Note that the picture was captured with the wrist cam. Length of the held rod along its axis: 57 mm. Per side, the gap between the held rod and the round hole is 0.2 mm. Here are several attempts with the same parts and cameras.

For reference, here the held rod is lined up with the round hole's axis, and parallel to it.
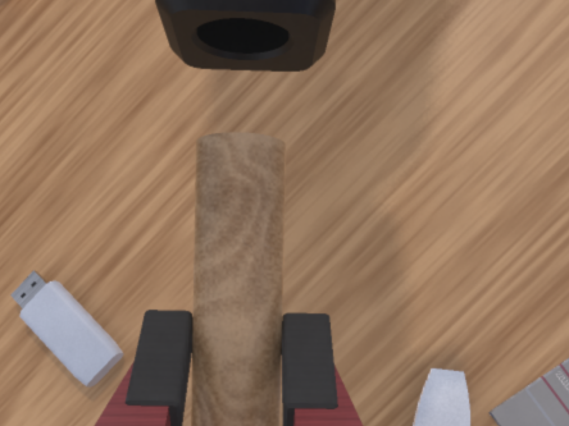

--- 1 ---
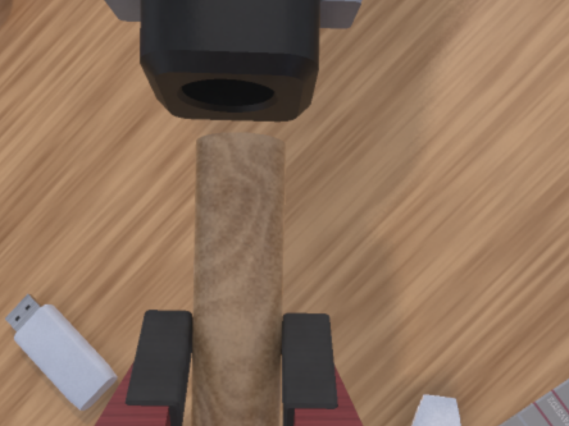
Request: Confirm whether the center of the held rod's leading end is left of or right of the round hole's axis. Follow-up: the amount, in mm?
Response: 2.4 mm right
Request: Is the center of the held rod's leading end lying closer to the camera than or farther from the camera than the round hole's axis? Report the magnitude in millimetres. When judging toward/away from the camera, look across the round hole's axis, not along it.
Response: 0.5 mm closer
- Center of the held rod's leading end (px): (241, 144)
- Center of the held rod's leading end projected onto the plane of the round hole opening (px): (241, 96)
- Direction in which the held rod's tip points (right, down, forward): [0.02, -1.00, -0.03]
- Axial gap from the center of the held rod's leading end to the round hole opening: 8.1 mm

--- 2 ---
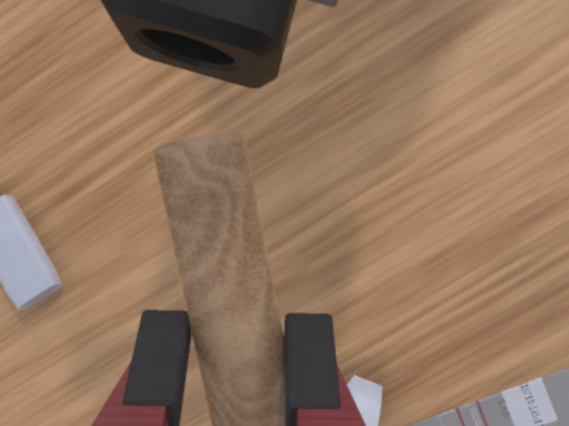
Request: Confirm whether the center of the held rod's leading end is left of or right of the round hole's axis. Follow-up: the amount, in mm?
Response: 5.2 mm right
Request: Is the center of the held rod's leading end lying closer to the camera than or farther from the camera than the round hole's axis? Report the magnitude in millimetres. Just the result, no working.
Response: 1.0 mm closer
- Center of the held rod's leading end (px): (198, 144)
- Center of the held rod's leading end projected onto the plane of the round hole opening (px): (218, 60)
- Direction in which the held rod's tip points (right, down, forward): [-0.19, -0.97, -0.14]
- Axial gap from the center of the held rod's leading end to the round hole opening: 13.8 mm

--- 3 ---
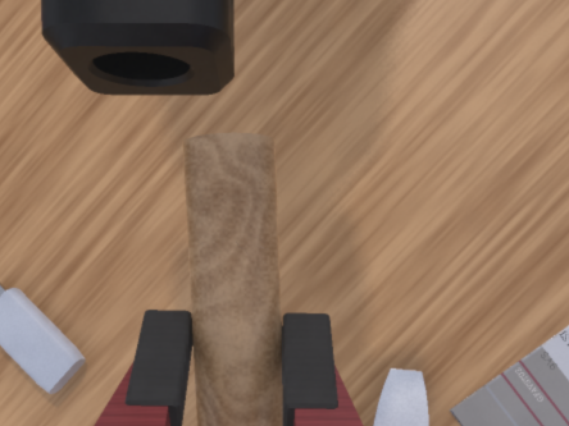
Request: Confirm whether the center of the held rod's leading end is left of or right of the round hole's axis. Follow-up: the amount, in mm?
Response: 14.1 mm right
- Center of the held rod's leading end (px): (228, 141)
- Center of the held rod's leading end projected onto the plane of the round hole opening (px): (228, 70)
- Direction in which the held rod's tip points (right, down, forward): [-0.04, -0.99, -0.11]
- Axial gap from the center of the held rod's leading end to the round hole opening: 11.6 mm

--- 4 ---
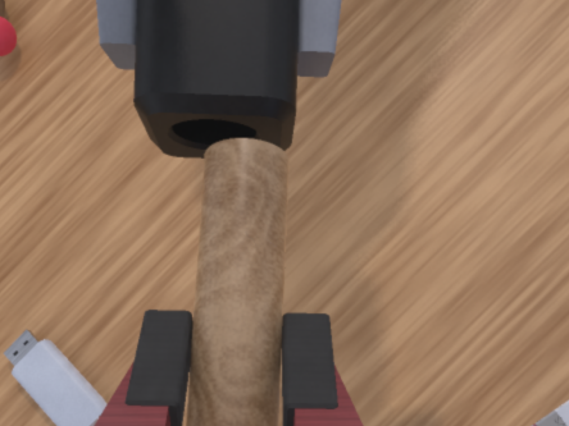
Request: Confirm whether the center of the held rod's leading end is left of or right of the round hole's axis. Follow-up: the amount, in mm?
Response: 6.1 mm right
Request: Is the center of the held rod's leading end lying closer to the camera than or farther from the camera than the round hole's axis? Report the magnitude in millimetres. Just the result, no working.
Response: 3.8 mm closer
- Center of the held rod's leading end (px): (246, 159)
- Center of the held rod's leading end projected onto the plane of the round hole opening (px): (247, 130)
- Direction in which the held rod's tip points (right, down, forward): [0.04, -0.98, 0.21]
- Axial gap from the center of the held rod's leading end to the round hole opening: 5.3 mm

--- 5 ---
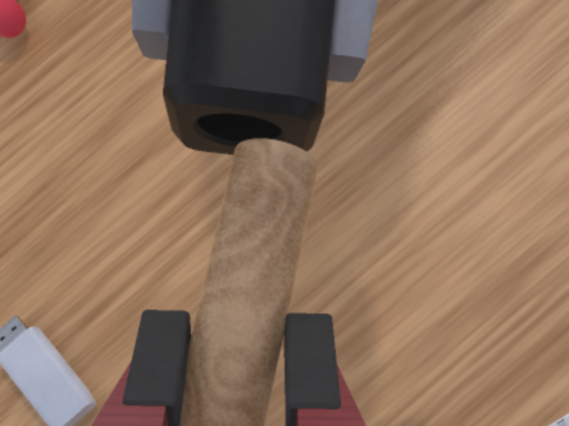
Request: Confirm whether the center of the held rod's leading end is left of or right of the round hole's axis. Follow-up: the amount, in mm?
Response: 7.3 mm right
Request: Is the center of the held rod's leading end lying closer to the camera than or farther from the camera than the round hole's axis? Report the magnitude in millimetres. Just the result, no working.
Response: 4.4 mm closer
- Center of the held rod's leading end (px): (276, 160)
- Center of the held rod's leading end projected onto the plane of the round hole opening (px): (279, 128)
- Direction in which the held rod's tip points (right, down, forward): [0.20, -0.96, 0.18]
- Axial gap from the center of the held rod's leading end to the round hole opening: 5.9 mm

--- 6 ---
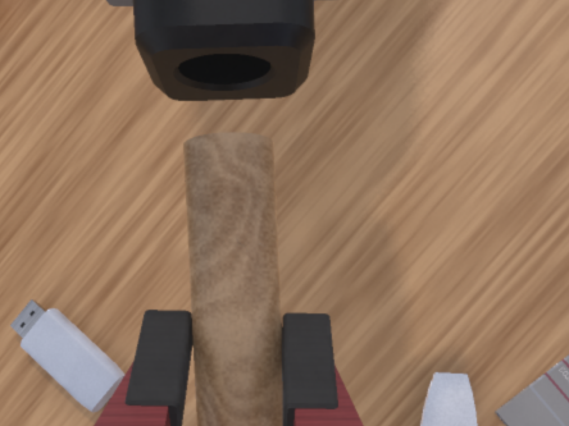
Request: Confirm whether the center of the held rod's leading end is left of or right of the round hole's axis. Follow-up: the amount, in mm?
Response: 0.0 mm
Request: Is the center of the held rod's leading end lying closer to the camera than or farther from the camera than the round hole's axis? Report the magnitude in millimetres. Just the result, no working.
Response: 0.0 mm
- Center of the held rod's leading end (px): (228, 144)
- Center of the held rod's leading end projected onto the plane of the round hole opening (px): (225, 73)
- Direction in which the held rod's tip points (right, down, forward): [-0.05, -1.00, -0.03]
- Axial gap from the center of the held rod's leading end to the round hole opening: 12.0 mm

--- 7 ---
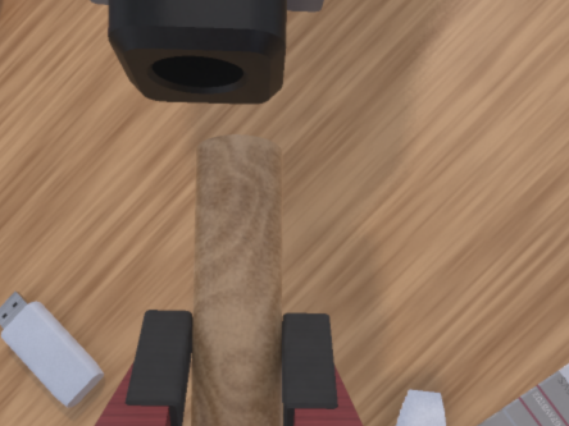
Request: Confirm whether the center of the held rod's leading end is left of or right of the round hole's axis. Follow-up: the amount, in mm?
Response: 7.4 mm right
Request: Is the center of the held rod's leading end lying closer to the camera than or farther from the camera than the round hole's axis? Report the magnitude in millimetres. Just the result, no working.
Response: 2.7 mm farther
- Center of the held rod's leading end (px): (239, 152)
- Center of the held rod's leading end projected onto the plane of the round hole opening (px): (240, 84)
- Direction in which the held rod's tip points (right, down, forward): [0.00, -0.99, 0.12]
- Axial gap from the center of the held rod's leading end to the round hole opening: 12.1 mm
